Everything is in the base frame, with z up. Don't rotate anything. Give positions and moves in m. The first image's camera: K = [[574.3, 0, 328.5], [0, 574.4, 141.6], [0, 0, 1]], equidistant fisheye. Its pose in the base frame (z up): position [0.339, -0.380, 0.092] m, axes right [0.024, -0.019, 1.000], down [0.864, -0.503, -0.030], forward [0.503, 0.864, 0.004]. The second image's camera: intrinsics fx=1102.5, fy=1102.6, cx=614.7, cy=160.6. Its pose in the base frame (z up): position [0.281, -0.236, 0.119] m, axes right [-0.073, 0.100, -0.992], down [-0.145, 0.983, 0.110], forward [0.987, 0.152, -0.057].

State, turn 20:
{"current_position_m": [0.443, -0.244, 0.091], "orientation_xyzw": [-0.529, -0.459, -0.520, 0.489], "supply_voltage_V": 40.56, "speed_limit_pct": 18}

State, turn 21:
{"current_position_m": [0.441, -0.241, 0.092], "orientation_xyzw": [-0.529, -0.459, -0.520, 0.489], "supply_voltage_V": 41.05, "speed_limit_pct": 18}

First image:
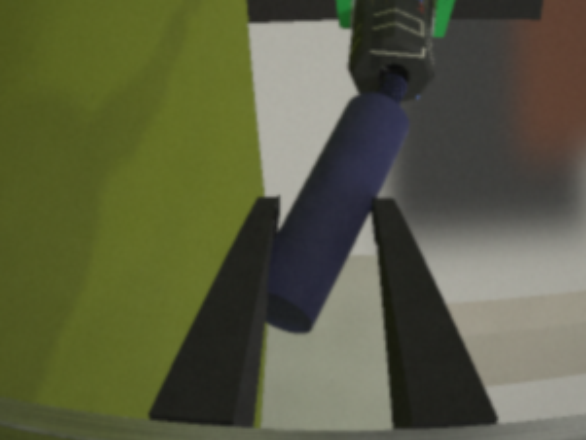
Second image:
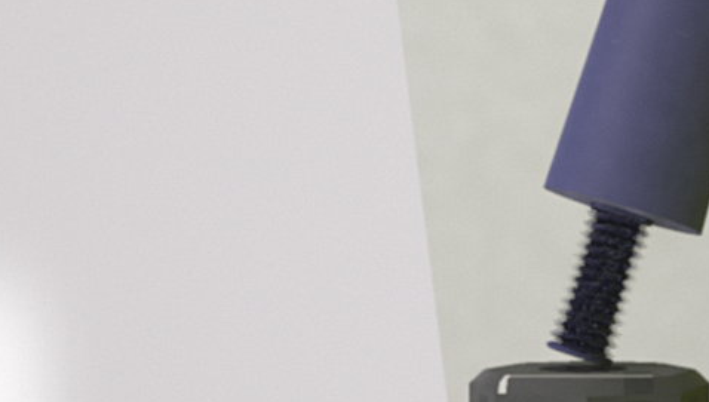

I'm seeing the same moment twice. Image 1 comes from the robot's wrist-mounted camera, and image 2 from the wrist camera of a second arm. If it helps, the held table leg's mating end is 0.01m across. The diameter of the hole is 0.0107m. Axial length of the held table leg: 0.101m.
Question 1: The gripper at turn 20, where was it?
[0.443, -0.244, 0.091]

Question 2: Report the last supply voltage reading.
41.05 V

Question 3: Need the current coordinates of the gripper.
[0.441, -0.241, 0.092]
